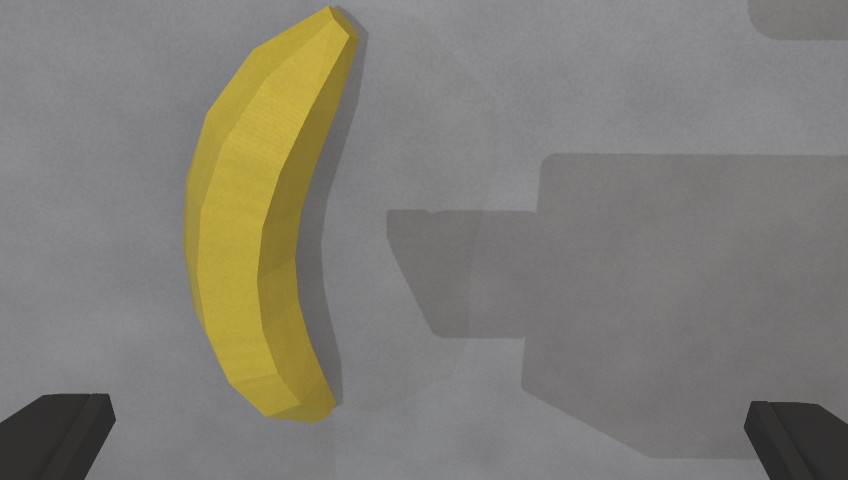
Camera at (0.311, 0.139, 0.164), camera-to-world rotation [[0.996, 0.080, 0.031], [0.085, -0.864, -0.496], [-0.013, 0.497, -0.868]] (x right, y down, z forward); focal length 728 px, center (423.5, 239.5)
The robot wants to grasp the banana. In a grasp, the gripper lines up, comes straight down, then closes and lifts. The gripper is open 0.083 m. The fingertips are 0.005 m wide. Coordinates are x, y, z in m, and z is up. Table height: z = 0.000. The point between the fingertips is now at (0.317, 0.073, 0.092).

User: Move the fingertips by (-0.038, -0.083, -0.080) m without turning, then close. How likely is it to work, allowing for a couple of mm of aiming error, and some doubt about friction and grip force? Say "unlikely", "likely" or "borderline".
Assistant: unlikely

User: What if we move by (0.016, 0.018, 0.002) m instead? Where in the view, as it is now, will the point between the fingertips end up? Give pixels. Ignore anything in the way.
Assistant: (576, 315)

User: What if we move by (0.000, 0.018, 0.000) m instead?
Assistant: (442, 292)

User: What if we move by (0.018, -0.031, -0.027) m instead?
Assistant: (514, 439)

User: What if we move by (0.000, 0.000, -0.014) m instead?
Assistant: (432, 342)
